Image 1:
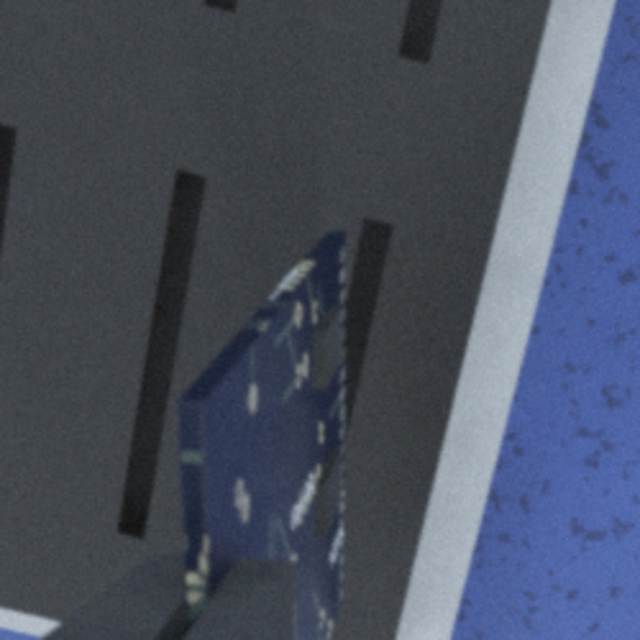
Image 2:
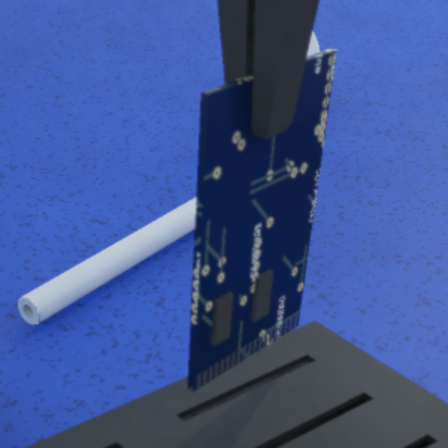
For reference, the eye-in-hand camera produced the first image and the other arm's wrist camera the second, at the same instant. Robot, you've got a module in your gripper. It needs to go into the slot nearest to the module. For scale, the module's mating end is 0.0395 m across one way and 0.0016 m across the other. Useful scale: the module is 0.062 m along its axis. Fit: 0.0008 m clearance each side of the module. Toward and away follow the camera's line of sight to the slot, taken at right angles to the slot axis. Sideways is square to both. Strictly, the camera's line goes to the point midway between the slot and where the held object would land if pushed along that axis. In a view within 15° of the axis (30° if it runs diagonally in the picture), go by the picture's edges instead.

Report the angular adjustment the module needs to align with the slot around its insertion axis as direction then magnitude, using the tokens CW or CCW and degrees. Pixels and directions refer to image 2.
CW 11
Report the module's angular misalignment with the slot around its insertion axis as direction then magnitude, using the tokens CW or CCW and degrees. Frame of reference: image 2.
CCW 11
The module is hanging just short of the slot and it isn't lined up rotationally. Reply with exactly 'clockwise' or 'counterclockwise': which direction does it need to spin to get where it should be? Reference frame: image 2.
clockwise
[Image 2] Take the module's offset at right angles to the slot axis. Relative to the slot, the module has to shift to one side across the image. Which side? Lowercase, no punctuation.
right
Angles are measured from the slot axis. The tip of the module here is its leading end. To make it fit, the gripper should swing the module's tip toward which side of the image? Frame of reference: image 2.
Right
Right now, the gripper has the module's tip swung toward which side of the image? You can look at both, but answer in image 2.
Left
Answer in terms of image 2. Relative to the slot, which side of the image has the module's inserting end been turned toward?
Left
